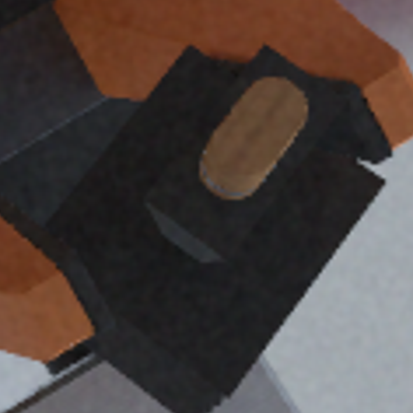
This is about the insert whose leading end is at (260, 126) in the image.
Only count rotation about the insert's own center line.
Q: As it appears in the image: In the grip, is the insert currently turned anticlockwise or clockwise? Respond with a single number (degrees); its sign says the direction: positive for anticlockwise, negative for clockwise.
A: +21
